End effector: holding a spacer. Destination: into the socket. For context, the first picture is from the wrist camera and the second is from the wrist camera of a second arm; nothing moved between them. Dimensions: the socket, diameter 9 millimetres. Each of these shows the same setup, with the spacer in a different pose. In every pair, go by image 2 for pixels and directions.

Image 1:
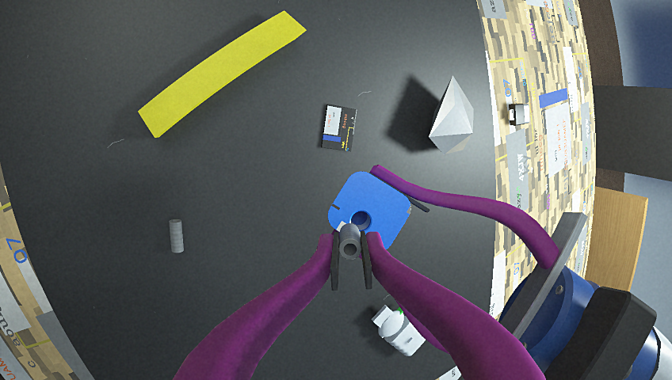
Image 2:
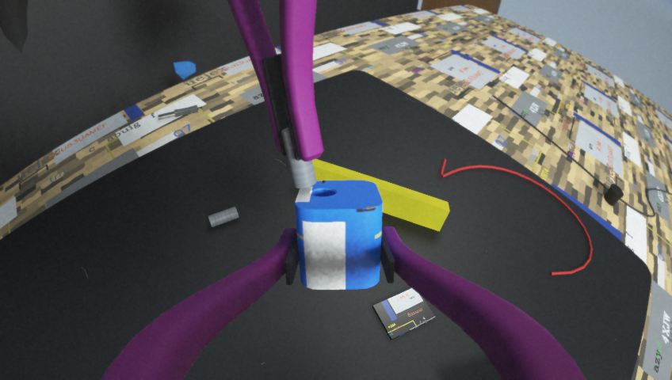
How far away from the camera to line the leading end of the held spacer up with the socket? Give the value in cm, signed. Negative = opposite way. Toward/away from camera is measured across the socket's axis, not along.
-0.2
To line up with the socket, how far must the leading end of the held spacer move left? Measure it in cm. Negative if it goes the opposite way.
-0.7
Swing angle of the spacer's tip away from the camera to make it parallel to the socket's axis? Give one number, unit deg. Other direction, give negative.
-5
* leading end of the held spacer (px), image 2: [305, 183]

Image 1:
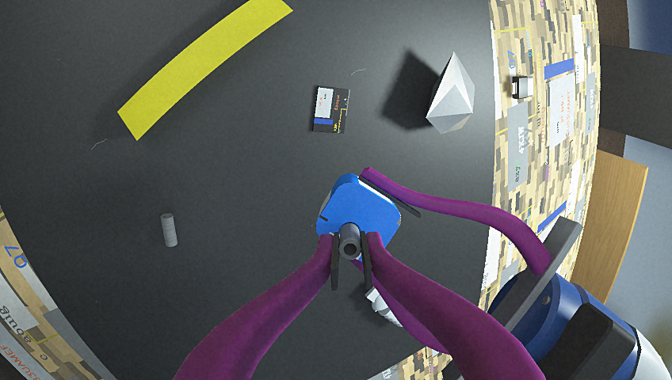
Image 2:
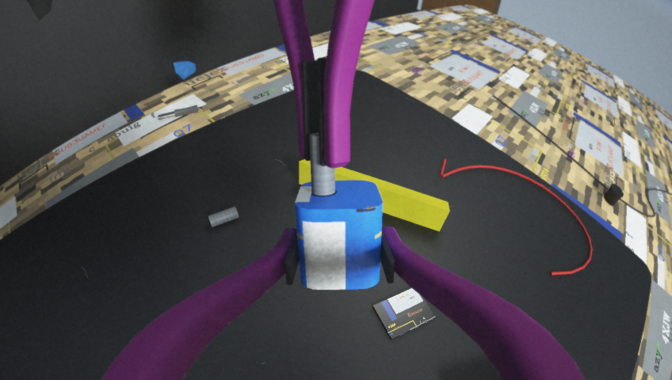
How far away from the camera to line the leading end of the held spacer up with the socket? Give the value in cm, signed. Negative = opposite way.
0.0
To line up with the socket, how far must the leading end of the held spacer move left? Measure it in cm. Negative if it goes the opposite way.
0.0
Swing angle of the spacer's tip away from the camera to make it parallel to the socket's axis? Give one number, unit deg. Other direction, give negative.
0
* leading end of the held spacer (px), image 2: [323, 191]

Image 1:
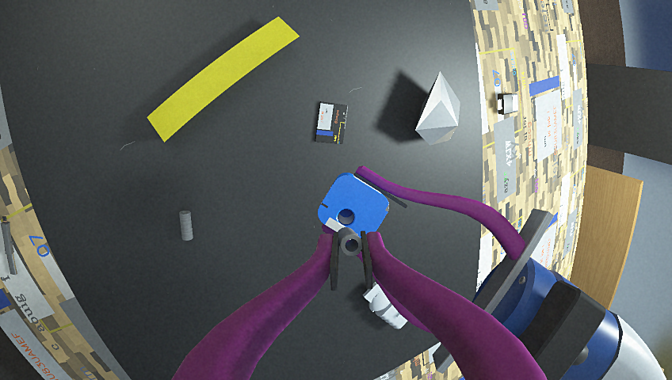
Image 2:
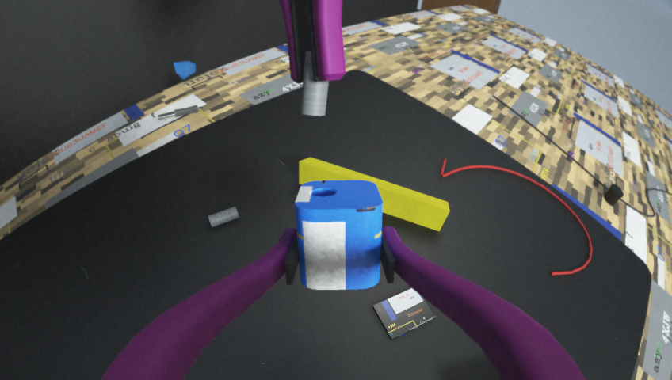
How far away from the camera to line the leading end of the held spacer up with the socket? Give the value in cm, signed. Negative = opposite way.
0.2
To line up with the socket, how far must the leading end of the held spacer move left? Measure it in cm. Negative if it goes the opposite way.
-0.3
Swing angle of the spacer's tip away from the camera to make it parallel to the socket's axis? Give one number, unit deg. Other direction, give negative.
-3
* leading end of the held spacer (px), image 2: [312, 113]

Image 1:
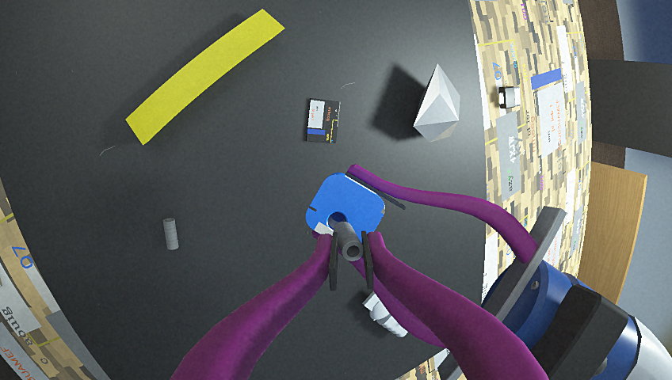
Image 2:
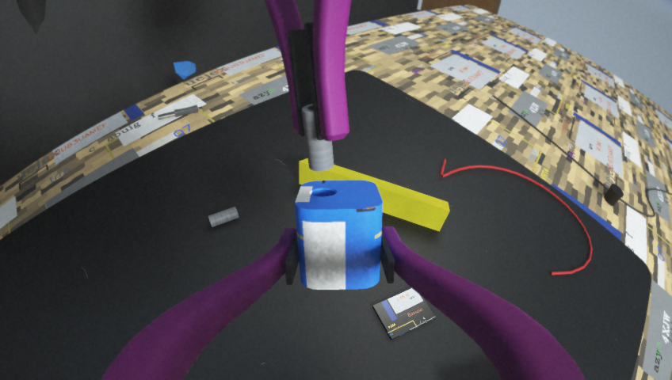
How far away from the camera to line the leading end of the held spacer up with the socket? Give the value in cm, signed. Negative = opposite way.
0.3
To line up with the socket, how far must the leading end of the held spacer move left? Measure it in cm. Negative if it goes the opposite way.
0.0
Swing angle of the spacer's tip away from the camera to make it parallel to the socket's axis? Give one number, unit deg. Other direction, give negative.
-15
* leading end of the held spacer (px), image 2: [321, 165]
